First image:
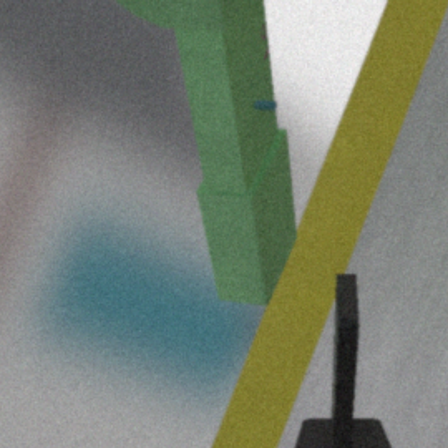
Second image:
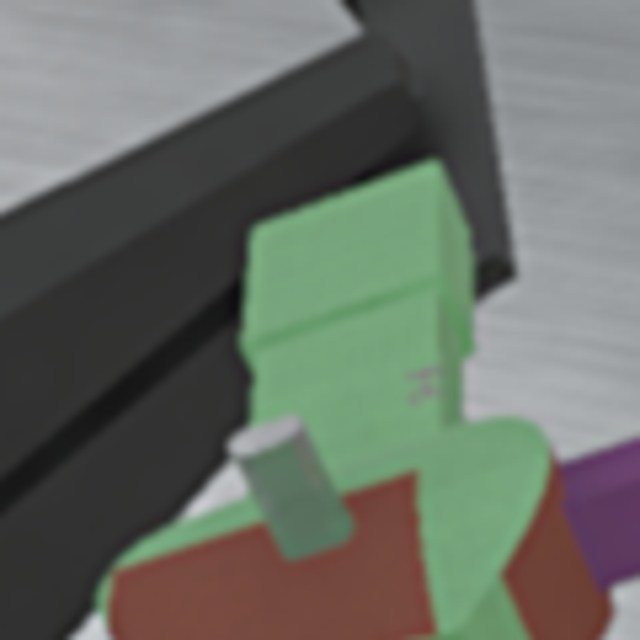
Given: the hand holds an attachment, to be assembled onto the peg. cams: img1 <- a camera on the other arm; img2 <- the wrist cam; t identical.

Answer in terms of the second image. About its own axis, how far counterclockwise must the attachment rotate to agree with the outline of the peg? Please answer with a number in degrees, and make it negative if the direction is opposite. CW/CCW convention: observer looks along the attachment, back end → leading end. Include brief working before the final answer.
Across its leading end, its midline runs from (268, 266) to (455, 198)
Matched to the peg, that would run from (281, 285) to (442, 177)
So it's rolled about 15° clockwise
Answer: 15
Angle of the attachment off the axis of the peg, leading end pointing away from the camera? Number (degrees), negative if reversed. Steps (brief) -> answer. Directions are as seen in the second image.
If it were straight, the attachment would be seen about 31° from end-on
It's seen about 28° from end-on
Its back end leans 31 - 28 = 3° toward the camera, so its leading end points away from the camera
Answer: 3
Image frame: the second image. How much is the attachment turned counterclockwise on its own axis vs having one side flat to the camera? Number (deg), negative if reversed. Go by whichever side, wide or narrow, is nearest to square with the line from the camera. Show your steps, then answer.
Across its leading end, its midline runs from (268, 266) to (455, 198)
Square to the camera, that would run from (260, 231) to (461, 233)
So it's rolled about 23° counterclockwise
Answer: 23
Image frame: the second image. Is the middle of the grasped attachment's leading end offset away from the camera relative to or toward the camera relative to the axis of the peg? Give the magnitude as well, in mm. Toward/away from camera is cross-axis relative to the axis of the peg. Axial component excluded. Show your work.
The second image: leading end at (361, 232), peg at (451, 307)
The first image: leading end at (259, 267), peg at (347, 295)
Let g be the gap along the axis, d the offset away from the second image's camera, and s the offset to the right in the second image
s ≈ -6.6 mm
In the second image it looks -6.7 mm out along the axis: 0.54 g + 0.84 d + 0.02 s = -6.7
In the first image it looks 3.3 mm out along the axis: 0.75 g - 0.31 d + 0.59 s = 3.3
Solving: g = 5.0 mm, d = -11.0 mm
Answer: 11.0 mm toward
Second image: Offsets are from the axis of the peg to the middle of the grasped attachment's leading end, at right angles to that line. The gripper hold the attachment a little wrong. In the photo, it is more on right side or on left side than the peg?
Left side
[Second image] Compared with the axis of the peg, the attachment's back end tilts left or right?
left
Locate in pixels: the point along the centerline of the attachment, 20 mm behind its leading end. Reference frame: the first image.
(241, 143)
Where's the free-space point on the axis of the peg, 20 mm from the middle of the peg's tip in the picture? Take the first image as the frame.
(353, 178)
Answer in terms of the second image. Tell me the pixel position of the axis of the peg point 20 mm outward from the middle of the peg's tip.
(467, 449)
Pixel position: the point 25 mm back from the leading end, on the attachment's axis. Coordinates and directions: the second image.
(358, 402)
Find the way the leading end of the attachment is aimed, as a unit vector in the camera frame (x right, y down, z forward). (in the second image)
[0.04, -0.62, 0.79]
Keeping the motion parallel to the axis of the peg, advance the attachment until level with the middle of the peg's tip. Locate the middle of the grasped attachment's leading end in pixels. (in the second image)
(358, 199)
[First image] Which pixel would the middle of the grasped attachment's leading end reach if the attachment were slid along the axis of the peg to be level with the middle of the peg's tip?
(260, 294)
